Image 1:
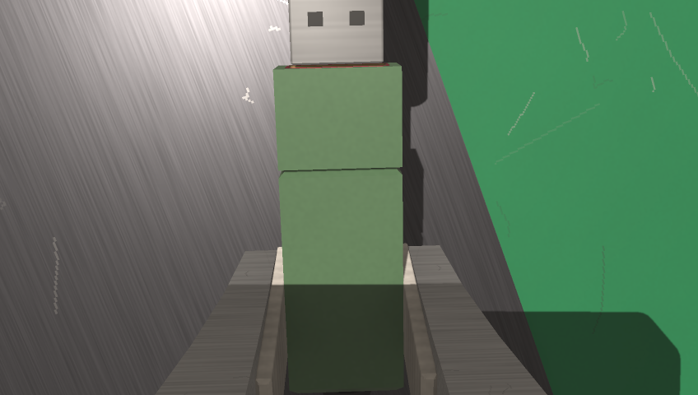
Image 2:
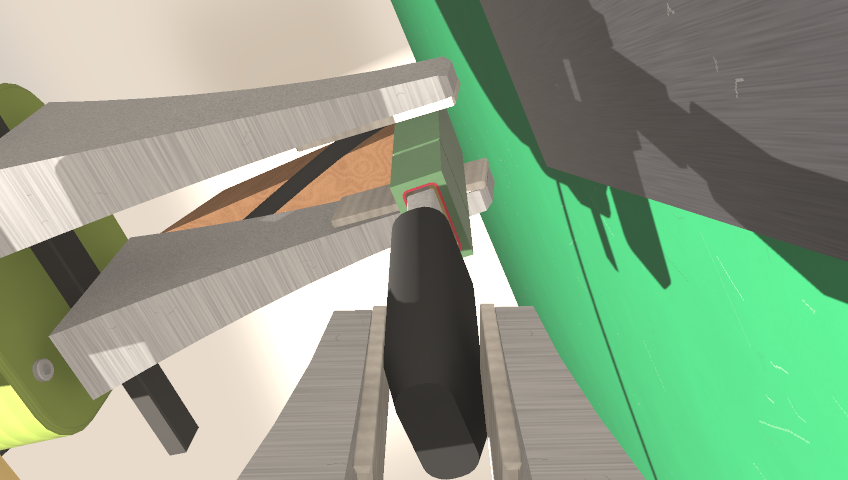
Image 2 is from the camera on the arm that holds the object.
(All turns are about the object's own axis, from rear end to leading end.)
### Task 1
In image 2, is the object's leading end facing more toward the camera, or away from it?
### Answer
away
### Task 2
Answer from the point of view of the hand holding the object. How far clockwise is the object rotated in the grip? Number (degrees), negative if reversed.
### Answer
-19
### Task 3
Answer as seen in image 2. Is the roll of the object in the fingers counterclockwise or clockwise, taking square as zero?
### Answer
counterclockwise
